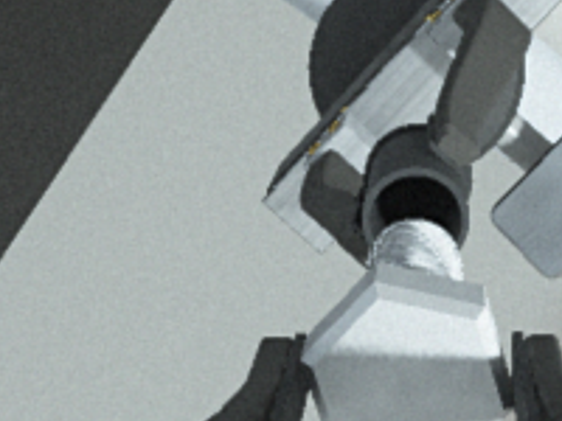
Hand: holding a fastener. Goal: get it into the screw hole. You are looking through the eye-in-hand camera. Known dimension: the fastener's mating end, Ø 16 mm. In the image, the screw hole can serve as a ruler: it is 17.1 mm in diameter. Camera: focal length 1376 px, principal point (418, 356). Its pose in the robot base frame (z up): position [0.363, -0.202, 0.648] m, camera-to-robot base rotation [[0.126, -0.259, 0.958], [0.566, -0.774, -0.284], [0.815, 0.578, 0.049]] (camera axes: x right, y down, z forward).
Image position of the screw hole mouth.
(415, 220)

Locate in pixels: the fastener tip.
(414, 263)

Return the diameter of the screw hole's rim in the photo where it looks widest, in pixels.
93 px

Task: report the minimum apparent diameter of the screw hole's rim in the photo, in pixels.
90 px

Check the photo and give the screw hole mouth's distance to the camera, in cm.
25.4 cm

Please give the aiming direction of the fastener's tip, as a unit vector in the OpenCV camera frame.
[0.01, -0.34, 0.94]

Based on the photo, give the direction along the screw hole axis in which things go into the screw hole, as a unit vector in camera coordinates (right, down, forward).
[0.01, -0.34, 0.94]

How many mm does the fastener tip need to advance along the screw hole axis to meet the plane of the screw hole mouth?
Unclear from nearly end-on: about 3 to 30 mm. A look from the side would help.

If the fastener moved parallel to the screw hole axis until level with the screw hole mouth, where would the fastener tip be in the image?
(415, 228)

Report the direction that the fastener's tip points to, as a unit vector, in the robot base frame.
[0.99, 0.00, -0.14]

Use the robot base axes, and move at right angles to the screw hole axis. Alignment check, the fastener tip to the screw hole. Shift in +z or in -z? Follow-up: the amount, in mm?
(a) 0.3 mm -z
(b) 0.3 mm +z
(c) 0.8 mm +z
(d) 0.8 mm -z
d

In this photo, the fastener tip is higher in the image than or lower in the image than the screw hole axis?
lower

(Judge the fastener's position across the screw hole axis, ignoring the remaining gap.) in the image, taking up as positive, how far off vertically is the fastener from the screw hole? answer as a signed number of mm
-1.5 mm

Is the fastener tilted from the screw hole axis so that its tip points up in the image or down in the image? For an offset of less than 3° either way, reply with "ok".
ok
